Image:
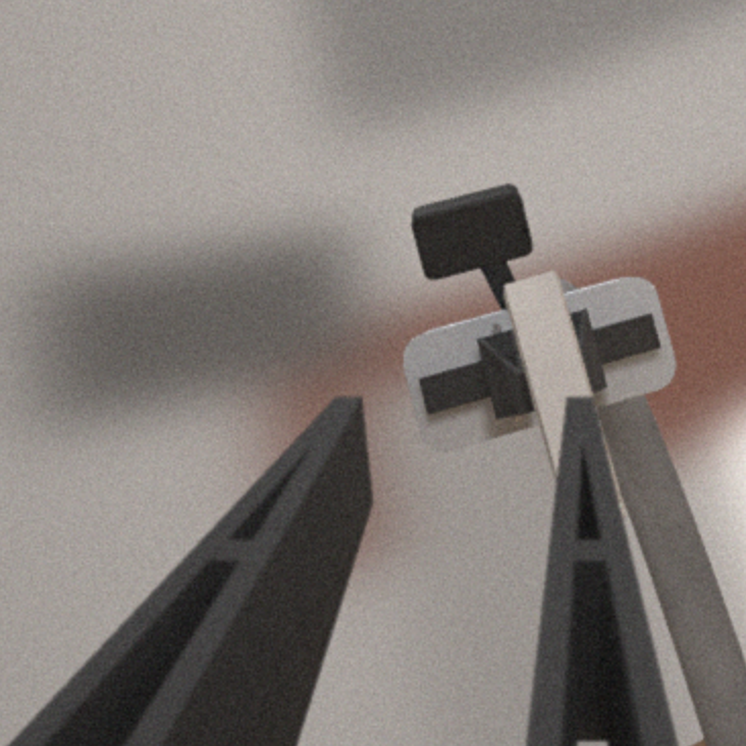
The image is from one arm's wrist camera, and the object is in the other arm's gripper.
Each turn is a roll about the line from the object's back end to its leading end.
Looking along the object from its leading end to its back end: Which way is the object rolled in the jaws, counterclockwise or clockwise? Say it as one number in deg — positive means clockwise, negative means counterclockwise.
-1

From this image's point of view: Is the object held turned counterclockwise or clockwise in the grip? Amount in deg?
counterclockwise, 1 degree

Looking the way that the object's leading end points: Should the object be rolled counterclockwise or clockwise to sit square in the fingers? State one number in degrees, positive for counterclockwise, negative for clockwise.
1
